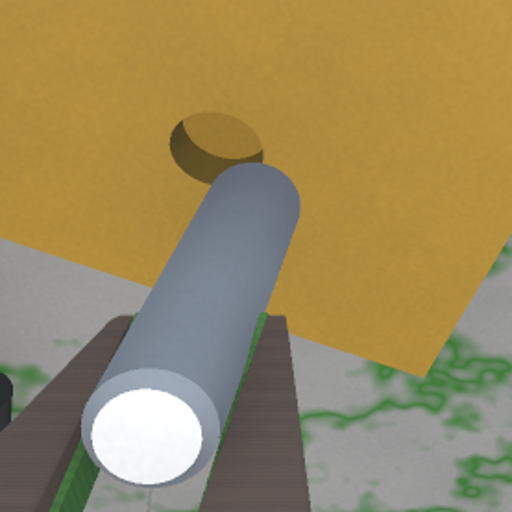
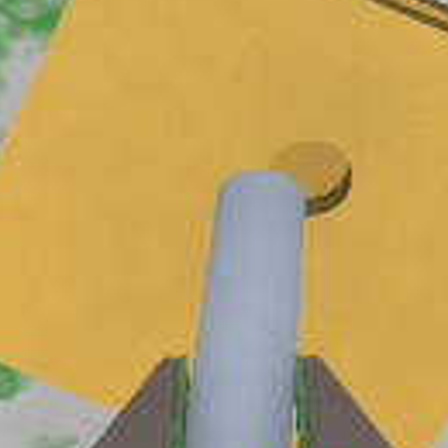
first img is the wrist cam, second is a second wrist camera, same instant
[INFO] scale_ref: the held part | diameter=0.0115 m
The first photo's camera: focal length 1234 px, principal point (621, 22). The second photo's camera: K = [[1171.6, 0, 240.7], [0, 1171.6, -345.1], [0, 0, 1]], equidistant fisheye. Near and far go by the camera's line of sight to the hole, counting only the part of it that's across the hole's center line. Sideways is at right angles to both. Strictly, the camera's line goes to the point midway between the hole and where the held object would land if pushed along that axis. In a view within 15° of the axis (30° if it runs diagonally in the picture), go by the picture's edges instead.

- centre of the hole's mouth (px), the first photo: (216, 149)
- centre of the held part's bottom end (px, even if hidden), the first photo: (255, 202)
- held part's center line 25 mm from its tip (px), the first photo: (214, 290)
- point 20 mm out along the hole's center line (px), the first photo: (173, 252)
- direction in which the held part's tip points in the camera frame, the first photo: [-0.11, -0.24, 0.96]
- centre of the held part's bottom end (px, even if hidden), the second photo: (261, 193)
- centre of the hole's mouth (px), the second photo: (308, 179)
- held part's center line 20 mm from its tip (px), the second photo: (250, 305)
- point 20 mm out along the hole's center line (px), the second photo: (317, 246)
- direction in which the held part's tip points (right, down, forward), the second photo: [0.08, -0.30, 0.95]
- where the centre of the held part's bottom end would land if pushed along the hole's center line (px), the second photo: (260, 167)
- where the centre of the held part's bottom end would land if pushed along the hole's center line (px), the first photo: (269, 161)
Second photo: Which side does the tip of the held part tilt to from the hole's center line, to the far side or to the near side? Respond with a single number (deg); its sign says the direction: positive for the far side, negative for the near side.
-17.0
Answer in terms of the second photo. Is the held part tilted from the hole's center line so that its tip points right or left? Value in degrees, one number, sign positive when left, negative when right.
-5.8
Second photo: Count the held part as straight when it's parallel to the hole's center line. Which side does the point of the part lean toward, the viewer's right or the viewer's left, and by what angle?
The viewer's right, 5.8°
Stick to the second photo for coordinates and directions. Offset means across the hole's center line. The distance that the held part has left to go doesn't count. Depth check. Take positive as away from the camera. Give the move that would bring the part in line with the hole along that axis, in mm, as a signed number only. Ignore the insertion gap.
+2.4
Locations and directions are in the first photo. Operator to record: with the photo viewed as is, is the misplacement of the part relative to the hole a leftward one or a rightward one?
Rightward
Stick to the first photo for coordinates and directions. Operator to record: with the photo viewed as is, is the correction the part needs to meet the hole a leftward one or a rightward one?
Leftward
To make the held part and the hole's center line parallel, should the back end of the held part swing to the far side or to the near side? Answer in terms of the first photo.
far side
